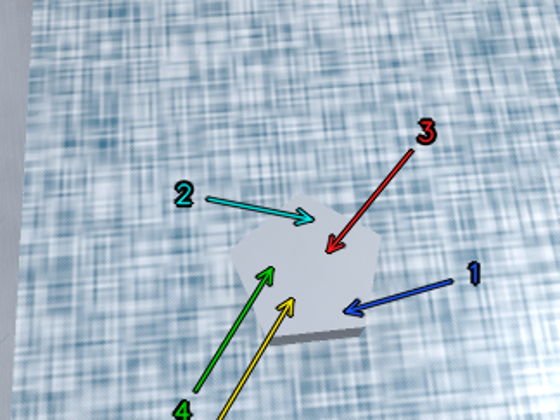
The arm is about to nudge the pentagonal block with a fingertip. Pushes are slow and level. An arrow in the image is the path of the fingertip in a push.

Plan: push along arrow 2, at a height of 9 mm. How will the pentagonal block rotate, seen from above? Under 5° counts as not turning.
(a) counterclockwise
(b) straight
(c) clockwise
c
